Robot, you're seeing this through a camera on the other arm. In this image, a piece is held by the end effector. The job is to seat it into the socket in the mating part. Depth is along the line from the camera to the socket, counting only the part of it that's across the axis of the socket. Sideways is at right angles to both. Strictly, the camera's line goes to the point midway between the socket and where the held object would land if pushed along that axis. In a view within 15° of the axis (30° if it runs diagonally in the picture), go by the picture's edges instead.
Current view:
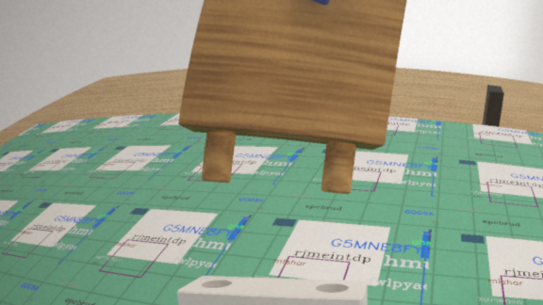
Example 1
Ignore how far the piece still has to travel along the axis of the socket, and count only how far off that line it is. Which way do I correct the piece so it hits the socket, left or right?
left

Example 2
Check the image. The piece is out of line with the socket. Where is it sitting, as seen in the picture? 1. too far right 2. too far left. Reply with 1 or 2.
1

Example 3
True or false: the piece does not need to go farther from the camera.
True

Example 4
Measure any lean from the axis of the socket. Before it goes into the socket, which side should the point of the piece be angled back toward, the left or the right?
It should be angled back toward the right.
